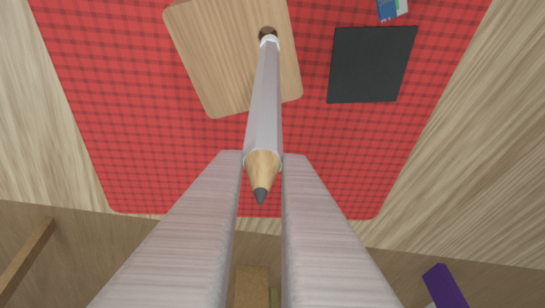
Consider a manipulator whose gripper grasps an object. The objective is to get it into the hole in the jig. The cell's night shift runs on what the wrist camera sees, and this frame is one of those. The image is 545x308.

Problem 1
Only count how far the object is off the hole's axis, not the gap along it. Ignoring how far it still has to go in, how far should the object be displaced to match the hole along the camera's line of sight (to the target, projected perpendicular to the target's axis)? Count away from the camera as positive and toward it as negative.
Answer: +1.6 mm
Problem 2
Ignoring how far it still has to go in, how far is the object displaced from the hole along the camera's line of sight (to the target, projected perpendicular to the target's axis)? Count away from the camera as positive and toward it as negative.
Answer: -1.6 mm
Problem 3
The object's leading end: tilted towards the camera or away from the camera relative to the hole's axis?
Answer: away
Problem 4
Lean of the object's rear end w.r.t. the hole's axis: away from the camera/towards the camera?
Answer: towards
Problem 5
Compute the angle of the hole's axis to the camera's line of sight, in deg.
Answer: 16.7
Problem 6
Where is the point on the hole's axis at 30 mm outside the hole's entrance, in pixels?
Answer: (270, 54)
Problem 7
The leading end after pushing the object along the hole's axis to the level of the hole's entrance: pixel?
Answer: (268, 34)
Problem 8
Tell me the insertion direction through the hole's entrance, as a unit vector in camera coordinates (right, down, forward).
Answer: [-0.05, -0.63, 0.77]
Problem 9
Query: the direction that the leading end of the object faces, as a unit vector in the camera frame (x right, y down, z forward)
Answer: [0.01, -0.59, 0.81]
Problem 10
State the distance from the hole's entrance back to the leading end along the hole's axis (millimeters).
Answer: 17.2
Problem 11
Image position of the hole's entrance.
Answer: (268, 37)
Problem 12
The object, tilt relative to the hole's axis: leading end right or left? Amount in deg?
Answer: 2.8° right
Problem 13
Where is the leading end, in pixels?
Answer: (270, 43)
